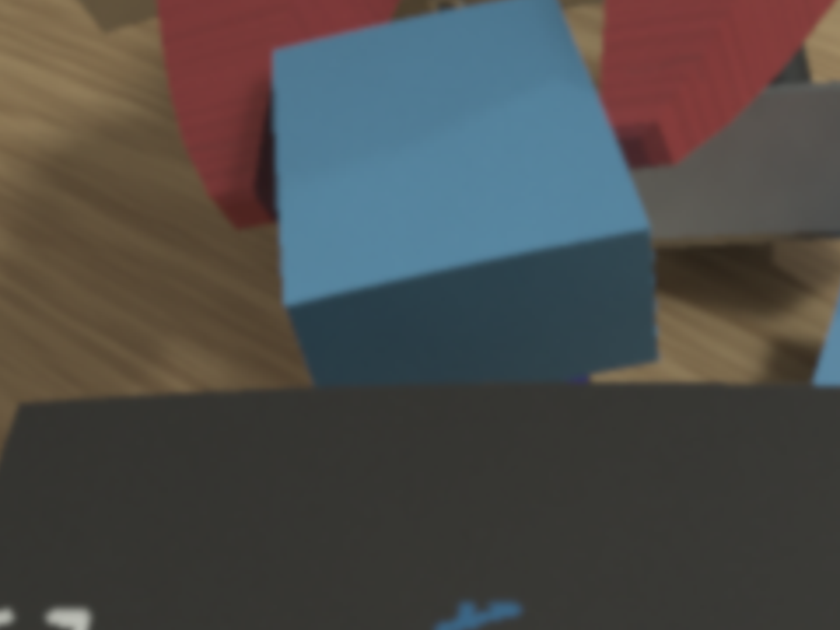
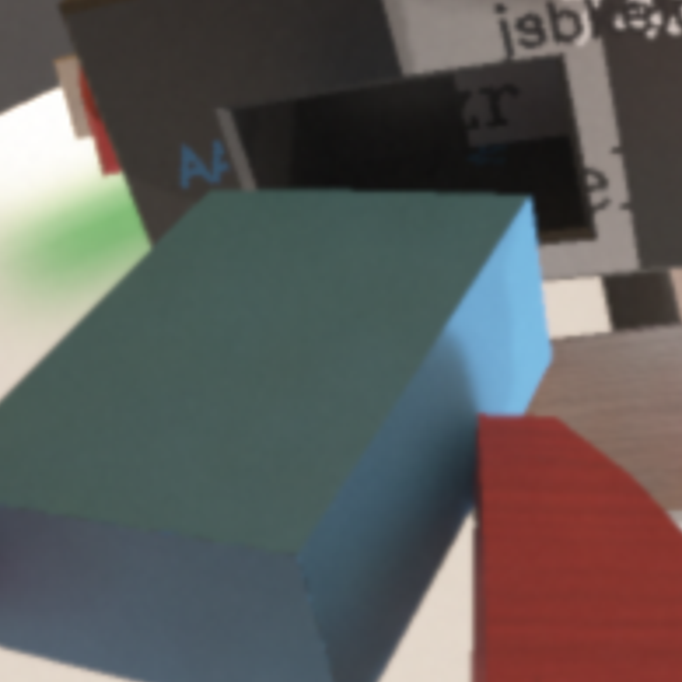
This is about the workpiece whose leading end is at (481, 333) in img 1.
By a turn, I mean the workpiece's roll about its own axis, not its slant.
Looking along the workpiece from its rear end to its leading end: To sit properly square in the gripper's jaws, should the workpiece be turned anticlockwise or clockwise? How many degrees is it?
Clockwise, 12 deg
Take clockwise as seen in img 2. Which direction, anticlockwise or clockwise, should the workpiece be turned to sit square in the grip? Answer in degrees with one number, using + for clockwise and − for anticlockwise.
12
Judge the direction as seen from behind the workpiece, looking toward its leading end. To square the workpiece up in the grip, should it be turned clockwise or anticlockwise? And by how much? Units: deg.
Clockwise, 12 deg
